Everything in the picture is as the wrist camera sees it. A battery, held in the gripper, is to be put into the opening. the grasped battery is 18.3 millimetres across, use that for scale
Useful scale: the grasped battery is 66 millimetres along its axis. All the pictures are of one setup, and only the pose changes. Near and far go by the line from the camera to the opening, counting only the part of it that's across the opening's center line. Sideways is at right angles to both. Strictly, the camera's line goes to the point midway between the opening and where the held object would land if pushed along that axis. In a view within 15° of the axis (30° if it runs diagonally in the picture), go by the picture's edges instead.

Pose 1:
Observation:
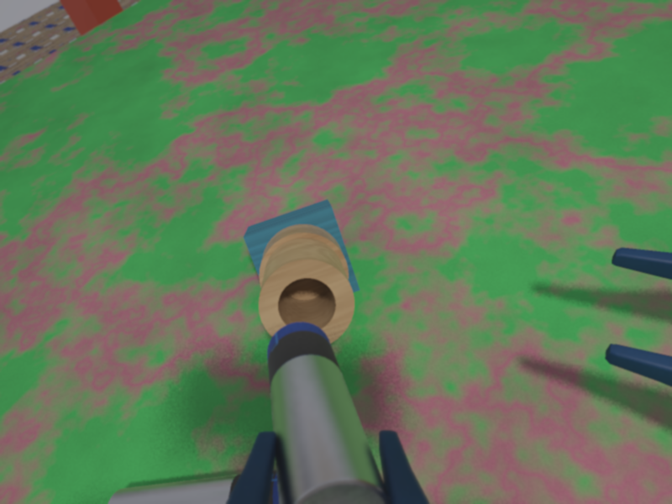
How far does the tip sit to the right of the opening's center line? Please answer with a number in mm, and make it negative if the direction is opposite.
-3

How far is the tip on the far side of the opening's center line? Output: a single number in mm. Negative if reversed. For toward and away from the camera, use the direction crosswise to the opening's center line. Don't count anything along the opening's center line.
+4

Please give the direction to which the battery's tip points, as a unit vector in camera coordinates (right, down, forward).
[-0.18, -0.25, 0.95]

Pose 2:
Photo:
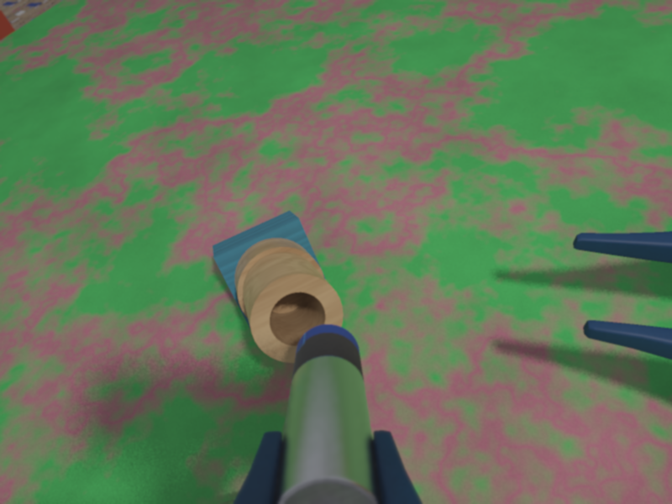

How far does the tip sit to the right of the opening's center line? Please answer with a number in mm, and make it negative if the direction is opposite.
+3

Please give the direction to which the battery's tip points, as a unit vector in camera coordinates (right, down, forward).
[-0.02, -0.23, 0.97]

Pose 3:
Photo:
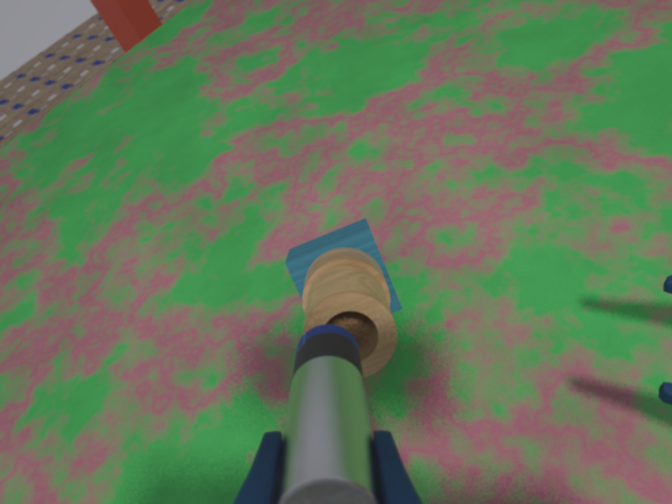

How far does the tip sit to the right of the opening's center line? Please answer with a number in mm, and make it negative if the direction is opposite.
-7

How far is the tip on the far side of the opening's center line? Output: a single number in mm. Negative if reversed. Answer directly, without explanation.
-7

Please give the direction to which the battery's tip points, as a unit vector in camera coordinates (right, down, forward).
[-0.02, -0.23, 0.97]

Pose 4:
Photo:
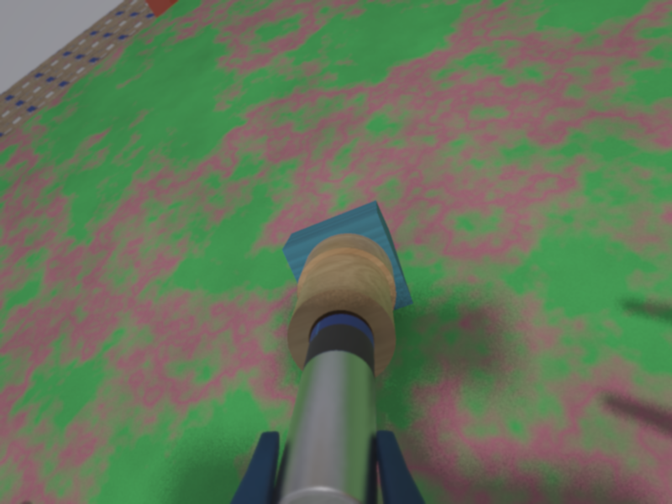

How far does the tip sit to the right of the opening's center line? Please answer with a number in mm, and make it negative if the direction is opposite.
0

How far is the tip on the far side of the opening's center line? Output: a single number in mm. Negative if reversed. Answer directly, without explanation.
-2

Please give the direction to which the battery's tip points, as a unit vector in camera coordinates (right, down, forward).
[0.05, -0.30, 0.95]

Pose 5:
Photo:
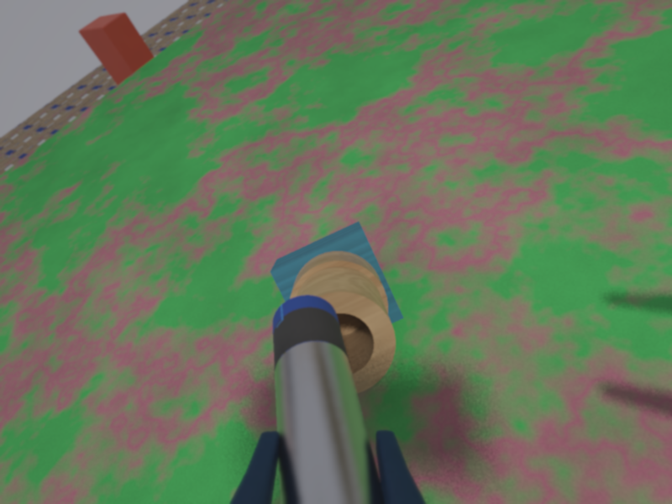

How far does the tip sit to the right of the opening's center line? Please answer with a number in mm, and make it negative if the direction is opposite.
-11

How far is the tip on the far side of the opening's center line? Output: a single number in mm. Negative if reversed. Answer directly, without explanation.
-8

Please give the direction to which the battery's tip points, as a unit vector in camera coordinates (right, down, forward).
[-0.15, -0.45, 0.88]

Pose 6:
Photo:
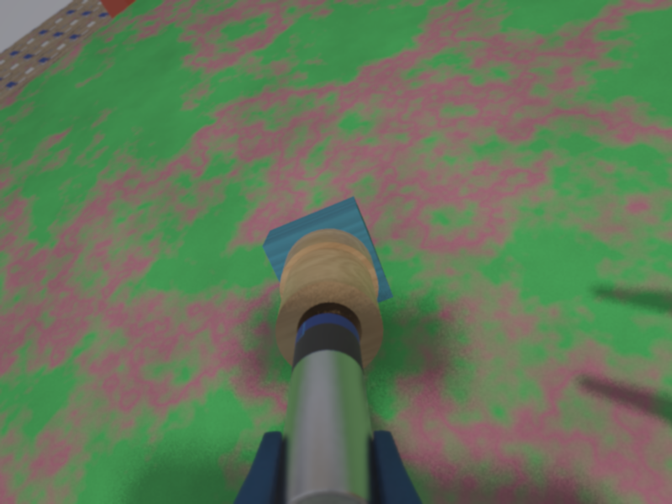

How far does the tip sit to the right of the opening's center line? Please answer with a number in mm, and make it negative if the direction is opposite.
-1

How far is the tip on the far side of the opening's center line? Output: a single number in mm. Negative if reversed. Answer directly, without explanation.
0

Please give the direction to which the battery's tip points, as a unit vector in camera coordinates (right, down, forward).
[-0.03, -0.31, 0.95]
